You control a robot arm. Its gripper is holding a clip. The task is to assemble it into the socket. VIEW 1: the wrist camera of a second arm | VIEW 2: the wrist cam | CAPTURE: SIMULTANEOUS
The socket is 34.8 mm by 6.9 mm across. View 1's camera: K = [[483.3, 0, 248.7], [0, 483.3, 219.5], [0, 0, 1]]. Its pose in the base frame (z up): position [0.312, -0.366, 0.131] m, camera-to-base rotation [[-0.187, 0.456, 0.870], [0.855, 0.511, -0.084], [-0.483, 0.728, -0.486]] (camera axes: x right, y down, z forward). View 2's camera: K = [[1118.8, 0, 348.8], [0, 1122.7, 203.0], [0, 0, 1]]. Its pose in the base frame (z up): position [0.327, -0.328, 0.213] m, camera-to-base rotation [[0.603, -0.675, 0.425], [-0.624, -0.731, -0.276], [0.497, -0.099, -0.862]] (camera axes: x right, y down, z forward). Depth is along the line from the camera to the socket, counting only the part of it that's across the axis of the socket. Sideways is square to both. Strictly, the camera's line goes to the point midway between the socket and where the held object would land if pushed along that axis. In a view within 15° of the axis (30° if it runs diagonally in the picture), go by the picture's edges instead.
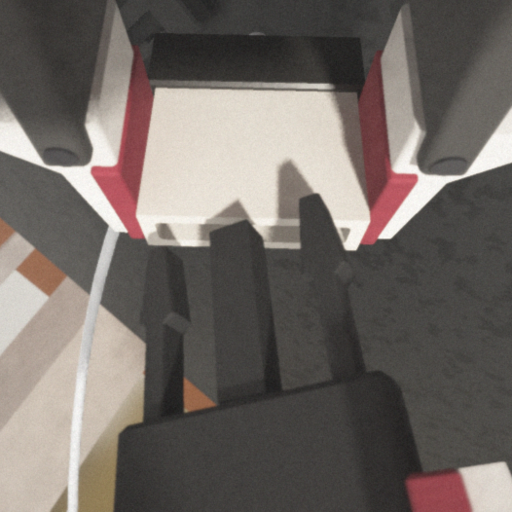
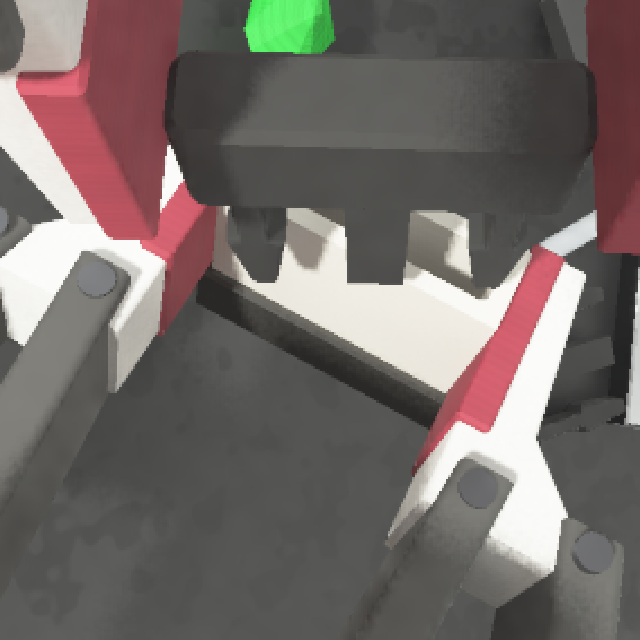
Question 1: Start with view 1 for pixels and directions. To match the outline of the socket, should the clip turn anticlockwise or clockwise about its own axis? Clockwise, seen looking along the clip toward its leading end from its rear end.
Clockwise

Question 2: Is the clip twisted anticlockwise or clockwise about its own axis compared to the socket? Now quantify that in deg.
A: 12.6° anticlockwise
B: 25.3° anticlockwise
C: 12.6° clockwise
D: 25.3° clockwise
B

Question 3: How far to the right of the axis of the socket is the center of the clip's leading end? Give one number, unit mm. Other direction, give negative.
-3

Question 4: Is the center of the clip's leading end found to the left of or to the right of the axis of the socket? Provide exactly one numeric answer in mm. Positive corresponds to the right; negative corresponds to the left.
-3

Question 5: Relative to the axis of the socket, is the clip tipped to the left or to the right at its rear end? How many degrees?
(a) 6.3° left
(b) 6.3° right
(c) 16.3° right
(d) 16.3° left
b

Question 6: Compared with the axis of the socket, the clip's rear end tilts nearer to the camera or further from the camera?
Nearer

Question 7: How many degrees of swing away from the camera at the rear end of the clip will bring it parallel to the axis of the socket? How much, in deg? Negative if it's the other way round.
7.6

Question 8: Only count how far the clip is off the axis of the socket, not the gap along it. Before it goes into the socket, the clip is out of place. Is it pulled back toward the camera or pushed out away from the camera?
Pulled back

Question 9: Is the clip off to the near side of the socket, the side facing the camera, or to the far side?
near
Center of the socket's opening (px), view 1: (252, 233)
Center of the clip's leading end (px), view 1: (236, 232)
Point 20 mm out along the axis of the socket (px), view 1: (249, 344)
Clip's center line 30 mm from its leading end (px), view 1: (253, 423)
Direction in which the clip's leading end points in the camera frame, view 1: [-0.09, -0.81, 0.58]
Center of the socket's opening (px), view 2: (377, 218)
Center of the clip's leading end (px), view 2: (376, 261)
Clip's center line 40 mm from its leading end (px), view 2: (379, 116)
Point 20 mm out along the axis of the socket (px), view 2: (406, 144)
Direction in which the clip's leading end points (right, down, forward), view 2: [0.01, 0.38, 0.93]
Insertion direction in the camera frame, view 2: [-0.15, 0.43, 0.89]
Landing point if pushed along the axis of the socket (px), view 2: (371, 271)
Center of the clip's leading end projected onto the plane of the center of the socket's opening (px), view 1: (237, 214)

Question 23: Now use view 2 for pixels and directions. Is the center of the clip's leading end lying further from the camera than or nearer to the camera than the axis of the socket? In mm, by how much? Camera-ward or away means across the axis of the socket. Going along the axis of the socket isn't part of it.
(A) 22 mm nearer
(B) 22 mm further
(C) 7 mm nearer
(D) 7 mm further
C

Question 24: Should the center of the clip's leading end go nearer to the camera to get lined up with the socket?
No
